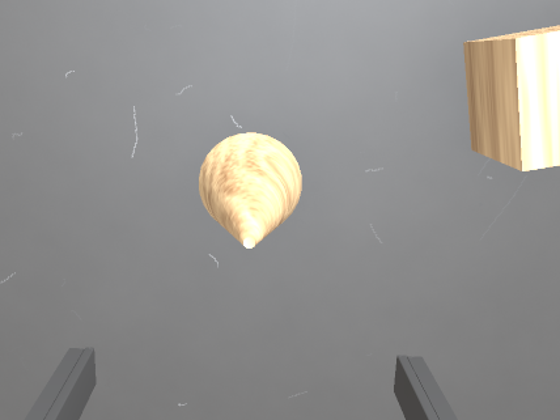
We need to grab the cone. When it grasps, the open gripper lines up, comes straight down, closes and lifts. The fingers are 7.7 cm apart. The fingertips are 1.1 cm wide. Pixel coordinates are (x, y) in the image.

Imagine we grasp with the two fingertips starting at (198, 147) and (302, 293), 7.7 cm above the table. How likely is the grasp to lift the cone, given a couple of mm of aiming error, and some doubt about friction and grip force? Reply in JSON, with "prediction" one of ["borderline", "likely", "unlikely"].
{"prediction": "likely"}
